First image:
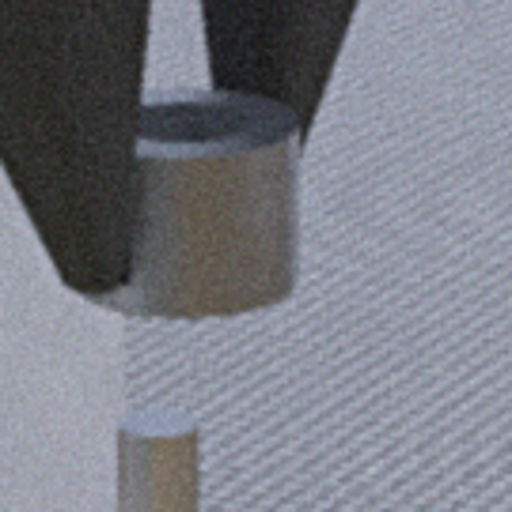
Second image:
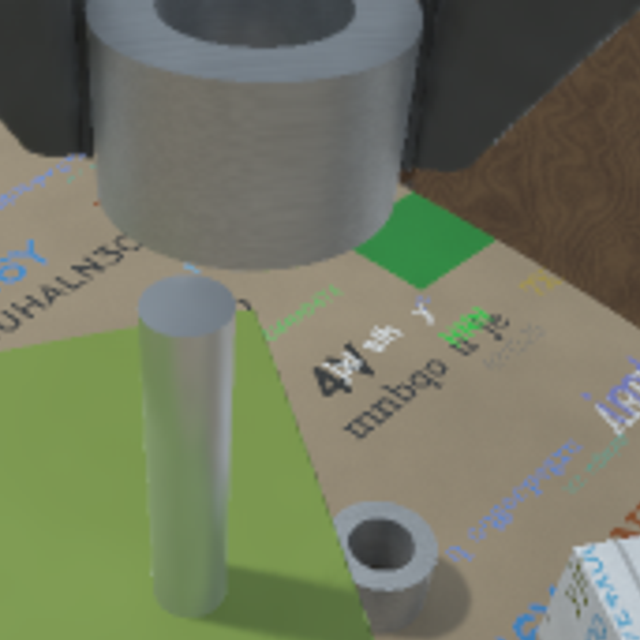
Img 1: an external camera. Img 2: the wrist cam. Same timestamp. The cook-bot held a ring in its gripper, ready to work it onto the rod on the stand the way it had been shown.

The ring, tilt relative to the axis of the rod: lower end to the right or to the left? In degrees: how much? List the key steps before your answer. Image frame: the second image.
Lower end at [246, 183]
10 mm back along its center line: [251, 79]
If it were straight, that would be at [251, 79]
The difference has a component of 0.0 px to the right
At about 13.86 px/mm, that's 0.0 / 13.86 = 0.0 mm
Its top leans asin(0.0 / 10) = 0° that way
Answer: 0°
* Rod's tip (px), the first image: [158, 422]
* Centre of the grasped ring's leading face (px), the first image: [183, 281]
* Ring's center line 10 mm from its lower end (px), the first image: [183, 186]
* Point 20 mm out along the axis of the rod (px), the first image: [157, 234]
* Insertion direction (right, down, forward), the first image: [0.00, 0.88, 0.47]
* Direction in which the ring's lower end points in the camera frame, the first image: [0.00, 0.88, 0.47]
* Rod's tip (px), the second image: [186, 305]
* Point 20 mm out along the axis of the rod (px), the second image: [186, 117]
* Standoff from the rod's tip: 13.7 mm
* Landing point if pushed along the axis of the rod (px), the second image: [241, 307]
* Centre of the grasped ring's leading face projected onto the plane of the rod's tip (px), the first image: [184, 408]
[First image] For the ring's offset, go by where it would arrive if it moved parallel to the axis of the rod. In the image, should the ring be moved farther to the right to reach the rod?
No
